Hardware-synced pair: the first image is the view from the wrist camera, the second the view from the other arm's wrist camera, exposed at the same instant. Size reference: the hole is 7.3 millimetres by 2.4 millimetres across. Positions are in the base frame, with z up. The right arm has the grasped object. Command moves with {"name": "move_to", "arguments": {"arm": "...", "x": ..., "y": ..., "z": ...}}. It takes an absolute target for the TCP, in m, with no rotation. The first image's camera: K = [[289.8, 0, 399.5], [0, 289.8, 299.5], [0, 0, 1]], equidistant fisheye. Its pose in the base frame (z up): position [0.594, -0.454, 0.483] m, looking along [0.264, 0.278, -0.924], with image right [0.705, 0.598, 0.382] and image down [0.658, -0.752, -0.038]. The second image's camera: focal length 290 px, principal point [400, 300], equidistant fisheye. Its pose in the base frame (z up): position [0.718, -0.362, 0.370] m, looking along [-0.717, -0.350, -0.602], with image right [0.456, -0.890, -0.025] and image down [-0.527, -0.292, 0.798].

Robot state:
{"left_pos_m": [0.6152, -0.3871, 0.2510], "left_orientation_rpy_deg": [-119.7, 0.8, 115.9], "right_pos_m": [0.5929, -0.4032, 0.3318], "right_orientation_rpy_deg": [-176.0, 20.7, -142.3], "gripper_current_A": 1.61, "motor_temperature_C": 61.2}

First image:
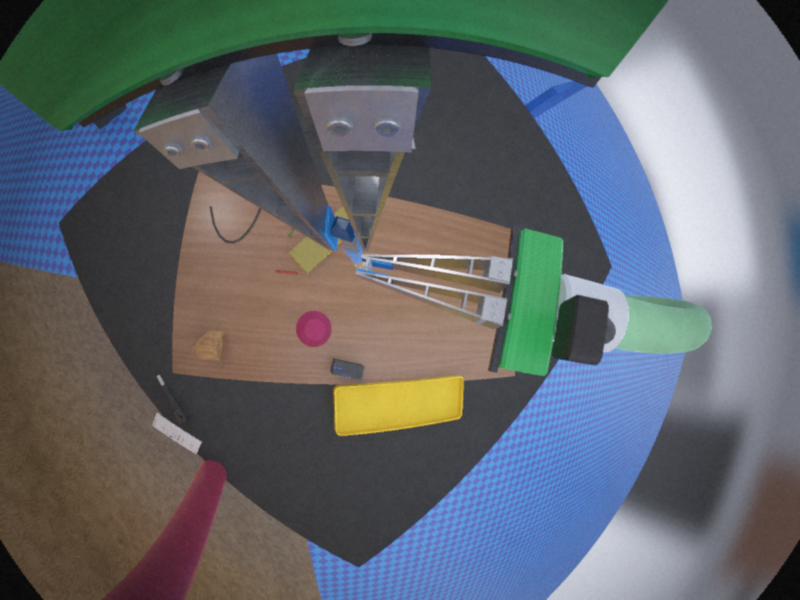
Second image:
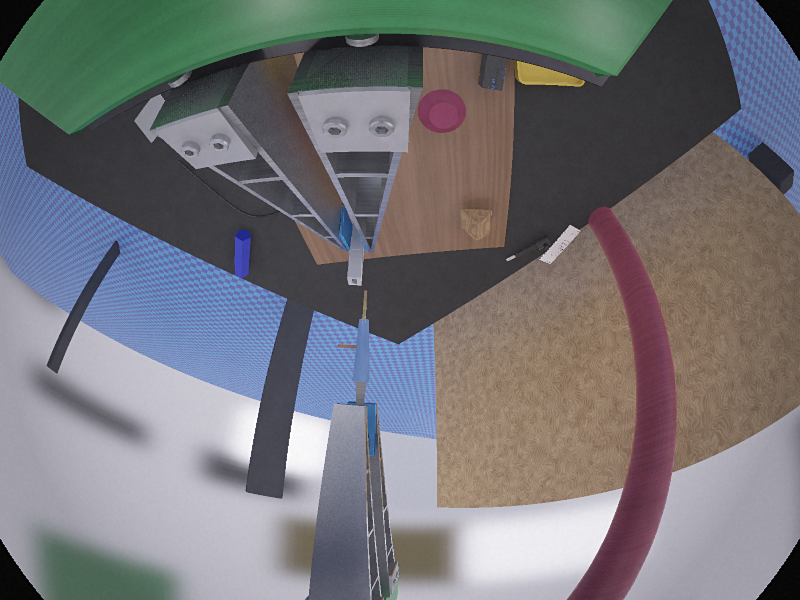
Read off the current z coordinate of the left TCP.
0.2510 m
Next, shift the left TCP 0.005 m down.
{"name": "move_to", "arguments": {"arm": "left", "x": 0.6152, "y": -0.3871, "z": 0.2460}}
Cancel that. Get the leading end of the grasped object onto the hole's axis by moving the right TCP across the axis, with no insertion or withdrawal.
{"name": "move_to", "arguments": {"arm": "right", "x": 0.5898, "y": -0.3979, "z": 0.3316}}
